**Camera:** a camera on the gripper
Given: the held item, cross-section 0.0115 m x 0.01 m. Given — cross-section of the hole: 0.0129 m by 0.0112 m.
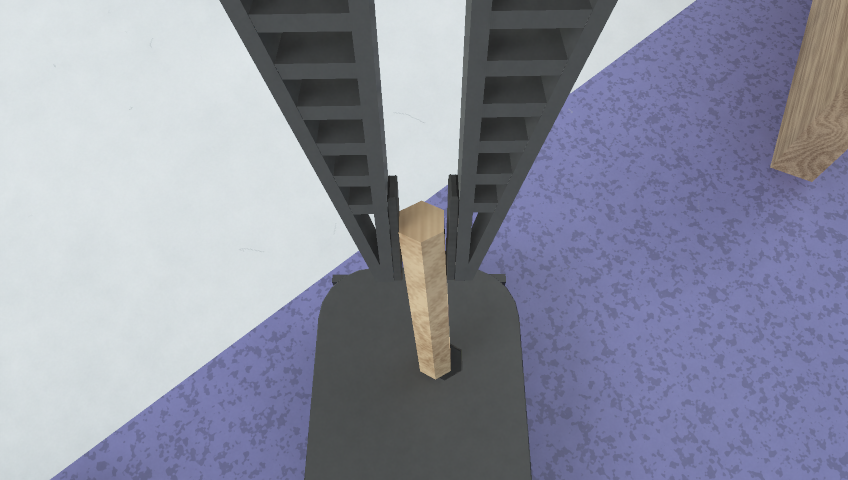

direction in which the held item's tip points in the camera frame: [0.06, 0.57, 0.82]
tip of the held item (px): (435, 362)
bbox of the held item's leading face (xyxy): [420, 347, 450, 378]
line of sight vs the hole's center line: 15.5 degrees
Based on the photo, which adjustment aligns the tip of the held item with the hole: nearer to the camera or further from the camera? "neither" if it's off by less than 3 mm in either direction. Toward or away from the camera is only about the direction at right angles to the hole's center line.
neither
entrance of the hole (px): (444, 359)
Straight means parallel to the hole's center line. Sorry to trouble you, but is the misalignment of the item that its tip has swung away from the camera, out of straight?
No
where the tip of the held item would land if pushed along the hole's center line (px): (435, 363)
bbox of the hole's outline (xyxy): [427, 342, 461, 378]
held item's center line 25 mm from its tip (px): (432, 328)
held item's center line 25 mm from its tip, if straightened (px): (436, 339)
